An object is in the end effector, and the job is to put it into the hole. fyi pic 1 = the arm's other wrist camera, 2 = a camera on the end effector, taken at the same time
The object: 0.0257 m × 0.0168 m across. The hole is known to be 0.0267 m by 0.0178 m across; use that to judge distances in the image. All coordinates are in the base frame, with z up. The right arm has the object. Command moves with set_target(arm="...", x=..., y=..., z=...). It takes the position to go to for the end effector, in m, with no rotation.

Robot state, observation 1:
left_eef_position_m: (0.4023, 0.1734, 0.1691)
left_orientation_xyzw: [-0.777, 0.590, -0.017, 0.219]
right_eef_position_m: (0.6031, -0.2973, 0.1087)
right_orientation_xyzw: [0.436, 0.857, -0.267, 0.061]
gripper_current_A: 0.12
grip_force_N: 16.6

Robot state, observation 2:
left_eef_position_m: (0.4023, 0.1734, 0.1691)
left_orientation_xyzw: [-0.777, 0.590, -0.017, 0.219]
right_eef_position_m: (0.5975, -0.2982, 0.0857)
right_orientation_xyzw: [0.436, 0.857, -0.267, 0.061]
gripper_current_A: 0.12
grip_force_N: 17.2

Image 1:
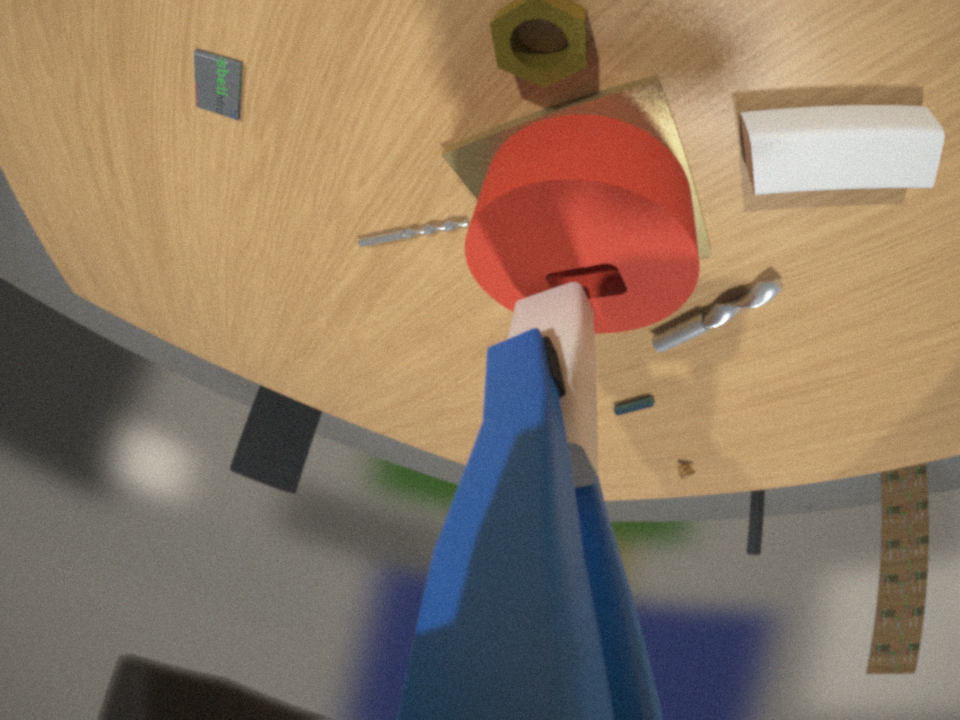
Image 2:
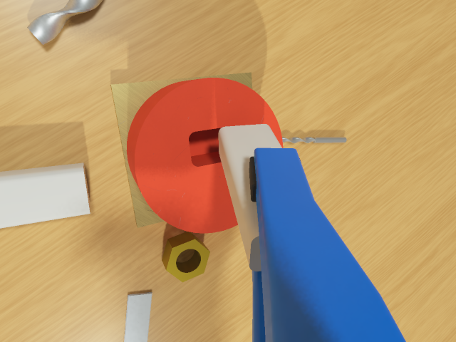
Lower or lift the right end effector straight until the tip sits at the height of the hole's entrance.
set_target(arm="right", x=0.5975, y=-0.2982, z=0.0776)
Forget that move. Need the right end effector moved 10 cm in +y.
set_target(arm="right", x=0.5975, y=-0.1982, z=0.0857)
